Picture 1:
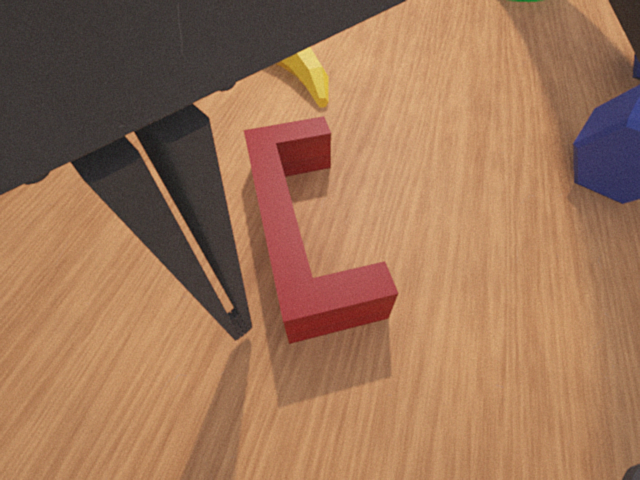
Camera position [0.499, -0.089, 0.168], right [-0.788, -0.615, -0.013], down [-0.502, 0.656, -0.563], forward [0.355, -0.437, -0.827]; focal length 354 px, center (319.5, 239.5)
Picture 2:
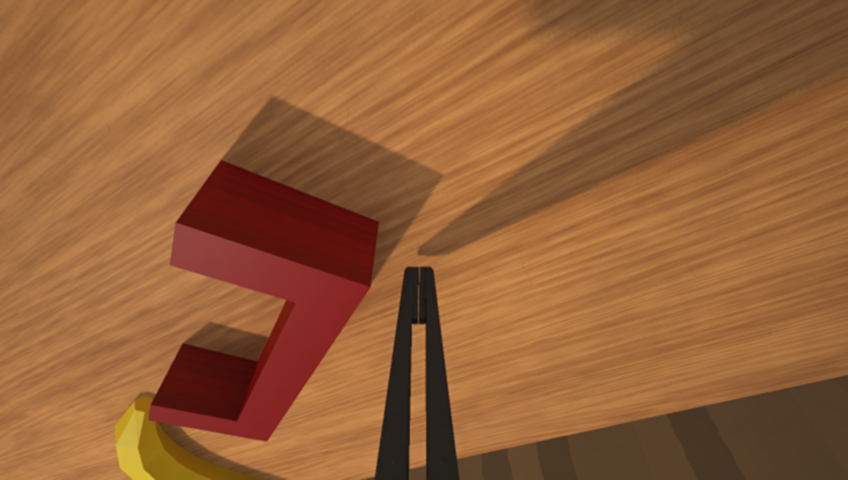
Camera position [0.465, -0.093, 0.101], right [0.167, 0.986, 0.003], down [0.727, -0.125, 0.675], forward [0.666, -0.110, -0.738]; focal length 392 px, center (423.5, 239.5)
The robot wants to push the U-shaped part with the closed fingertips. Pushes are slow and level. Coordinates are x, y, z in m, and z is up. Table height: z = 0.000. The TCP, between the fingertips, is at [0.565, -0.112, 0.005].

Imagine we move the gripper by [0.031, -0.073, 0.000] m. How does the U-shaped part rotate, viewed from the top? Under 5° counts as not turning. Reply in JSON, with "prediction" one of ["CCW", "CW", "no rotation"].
{"prediction": "no rotation"}

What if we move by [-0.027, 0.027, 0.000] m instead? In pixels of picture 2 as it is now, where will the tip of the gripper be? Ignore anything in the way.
[490, 200]

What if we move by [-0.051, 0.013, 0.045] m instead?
[439, 251]

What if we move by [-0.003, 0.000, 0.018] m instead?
[416, 305]

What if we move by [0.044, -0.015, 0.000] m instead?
[402, 341]

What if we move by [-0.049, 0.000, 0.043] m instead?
[372, 261]

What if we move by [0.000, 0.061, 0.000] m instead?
[597, 248]
